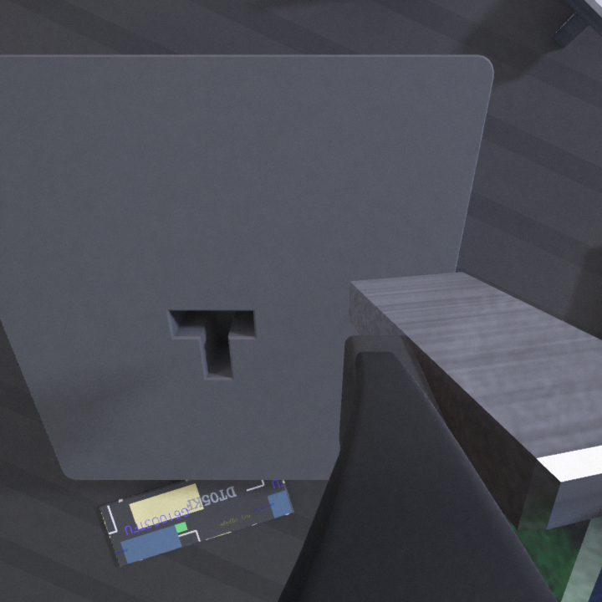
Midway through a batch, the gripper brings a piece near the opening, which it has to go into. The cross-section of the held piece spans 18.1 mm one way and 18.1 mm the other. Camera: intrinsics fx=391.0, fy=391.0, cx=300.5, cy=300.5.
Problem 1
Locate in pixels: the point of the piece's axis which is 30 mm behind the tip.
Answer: (548, 469)
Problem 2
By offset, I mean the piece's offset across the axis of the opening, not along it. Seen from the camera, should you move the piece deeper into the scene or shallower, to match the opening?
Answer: Deeper
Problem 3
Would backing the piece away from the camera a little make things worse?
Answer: No
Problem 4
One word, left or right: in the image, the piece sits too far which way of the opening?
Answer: right
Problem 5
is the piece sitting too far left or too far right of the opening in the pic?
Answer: too far right
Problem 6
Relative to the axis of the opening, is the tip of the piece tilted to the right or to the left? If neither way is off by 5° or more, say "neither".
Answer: left
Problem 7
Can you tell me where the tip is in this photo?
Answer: (399, 328)
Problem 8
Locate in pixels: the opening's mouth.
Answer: (215, 346)
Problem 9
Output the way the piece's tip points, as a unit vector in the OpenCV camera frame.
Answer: [-0.22, -0.36, 0.91]
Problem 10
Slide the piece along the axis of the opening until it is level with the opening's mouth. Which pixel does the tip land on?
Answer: (375, 271)
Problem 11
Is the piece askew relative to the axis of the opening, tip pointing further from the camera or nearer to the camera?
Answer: further
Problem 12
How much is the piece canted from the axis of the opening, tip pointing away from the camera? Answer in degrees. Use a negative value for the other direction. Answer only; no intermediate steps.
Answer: 7
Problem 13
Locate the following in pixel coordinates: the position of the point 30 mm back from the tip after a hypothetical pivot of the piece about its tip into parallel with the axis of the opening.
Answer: (473, 500)
